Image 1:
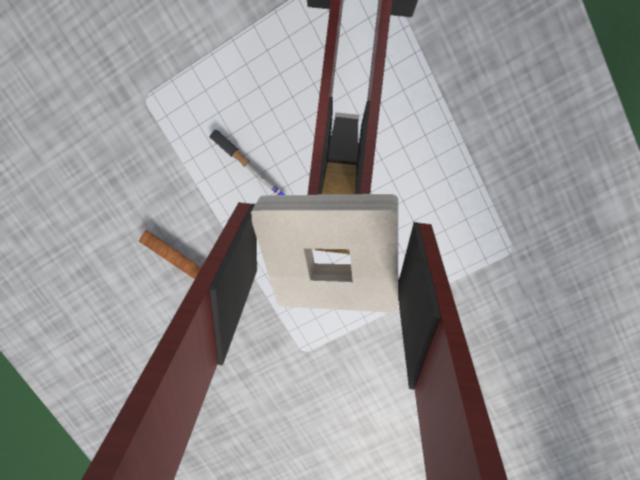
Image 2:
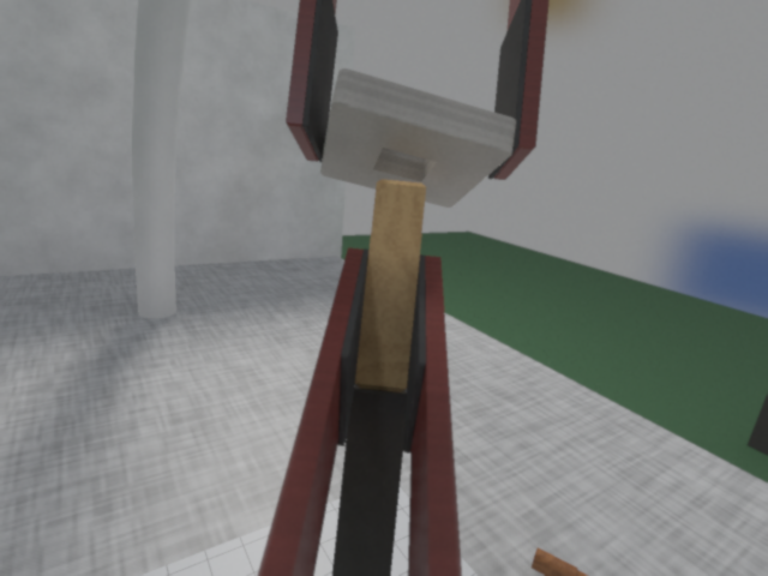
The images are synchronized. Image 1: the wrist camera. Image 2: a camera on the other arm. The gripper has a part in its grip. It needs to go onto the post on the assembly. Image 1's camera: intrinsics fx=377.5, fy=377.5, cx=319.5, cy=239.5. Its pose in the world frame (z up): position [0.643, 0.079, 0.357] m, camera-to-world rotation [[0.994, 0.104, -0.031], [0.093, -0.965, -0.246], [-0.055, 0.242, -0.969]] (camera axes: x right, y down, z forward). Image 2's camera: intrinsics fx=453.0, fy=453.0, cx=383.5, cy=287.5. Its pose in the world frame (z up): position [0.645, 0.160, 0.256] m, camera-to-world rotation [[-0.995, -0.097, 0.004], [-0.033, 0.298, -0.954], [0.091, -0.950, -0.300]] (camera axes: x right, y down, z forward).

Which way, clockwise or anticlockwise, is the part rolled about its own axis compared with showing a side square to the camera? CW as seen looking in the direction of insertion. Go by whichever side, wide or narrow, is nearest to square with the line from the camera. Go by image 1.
anticlockwise

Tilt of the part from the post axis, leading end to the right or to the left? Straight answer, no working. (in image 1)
right

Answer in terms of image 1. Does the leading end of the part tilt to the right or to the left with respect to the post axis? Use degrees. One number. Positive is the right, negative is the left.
4.6

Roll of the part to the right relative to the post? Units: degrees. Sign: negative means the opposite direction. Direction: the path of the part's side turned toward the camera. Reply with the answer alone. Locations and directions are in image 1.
-11.2

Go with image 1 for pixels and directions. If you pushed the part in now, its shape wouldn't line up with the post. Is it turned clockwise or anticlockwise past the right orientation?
It's turned anticlockwise past it.

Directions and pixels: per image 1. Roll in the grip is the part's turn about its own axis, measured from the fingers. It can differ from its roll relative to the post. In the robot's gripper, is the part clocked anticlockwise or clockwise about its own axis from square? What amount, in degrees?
11.5° anticlockwise

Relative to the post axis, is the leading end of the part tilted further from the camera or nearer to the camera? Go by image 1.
nearer

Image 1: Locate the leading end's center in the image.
(332, 248)

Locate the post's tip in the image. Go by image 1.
(333, 239)

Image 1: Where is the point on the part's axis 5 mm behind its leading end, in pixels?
(330, 259)

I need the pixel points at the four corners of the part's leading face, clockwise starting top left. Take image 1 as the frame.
(257, 194), (398, 193), (398, 294), (283, 289)

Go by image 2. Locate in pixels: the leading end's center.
(403, 165)

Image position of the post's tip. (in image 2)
(401, 186)

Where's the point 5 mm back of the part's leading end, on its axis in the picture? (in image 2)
(407, 146)

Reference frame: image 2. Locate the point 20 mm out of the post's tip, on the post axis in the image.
(409, 103)

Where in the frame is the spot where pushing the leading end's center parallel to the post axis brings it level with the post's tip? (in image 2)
(401, 186)

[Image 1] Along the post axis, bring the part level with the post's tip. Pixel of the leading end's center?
(333, 239)
